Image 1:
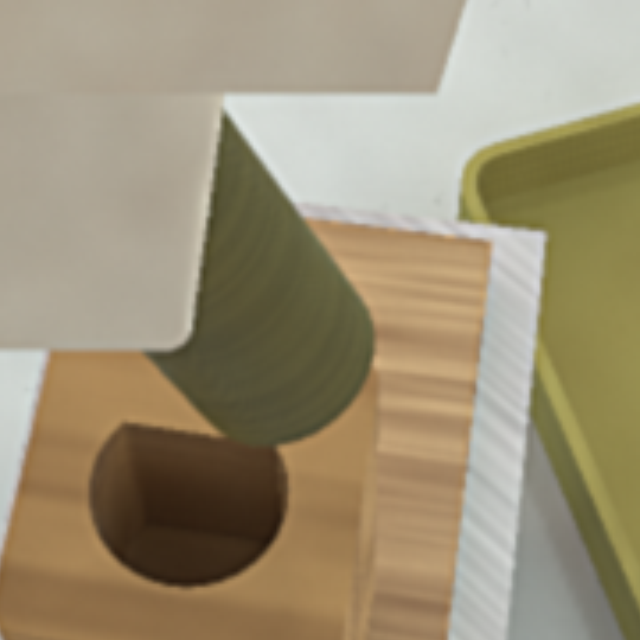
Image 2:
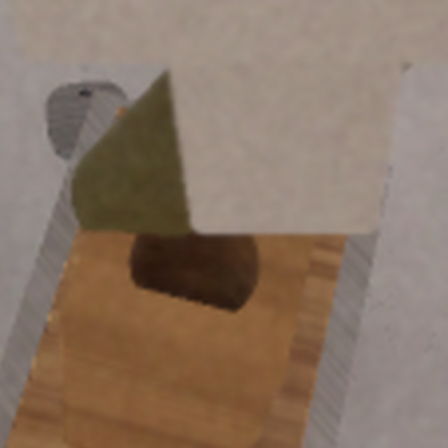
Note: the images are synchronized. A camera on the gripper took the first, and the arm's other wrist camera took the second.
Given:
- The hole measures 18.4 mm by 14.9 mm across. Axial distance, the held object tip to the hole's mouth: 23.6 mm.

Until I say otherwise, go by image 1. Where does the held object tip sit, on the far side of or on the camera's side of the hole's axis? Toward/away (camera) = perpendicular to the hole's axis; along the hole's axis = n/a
far side
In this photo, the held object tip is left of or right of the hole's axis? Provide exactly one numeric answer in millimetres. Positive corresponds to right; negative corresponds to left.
+9.4
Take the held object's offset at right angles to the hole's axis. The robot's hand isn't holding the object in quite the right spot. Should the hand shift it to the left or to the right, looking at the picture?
It should shift it to the left.
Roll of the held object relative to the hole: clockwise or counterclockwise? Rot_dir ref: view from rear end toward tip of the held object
counterclockwise
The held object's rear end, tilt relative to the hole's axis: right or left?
left
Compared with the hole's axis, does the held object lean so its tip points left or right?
right
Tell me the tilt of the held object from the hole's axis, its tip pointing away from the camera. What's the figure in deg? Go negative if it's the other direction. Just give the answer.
-5
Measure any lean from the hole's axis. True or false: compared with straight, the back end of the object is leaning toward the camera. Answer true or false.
false
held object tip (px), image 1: [280, 355]
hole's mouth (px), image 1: [187, 490]
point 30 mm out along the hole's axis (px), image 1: [160, 344]
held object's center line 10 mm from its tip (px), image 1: [232, 297]
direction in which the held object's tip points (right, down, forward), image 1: [0.46, 0.54, 0.71]
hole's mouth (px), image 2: [195, 262]
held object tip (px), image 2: [133, 197]
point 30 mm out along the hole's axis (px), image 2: [213, 167]
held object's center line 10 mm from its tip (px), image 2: [164, 170]
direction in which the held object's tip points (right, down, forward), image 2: [-0.46, 0.40, 0.80]
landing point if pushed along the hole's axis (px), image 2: [127, 269]
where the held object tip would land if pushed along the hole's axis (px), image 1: [289, 469]
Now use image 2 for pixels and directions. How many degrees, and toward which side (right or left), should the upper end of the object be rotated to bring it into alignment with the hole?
20° to the left
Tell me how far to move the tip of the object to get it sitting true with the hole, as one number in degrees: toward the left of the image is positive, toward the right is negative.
-20°
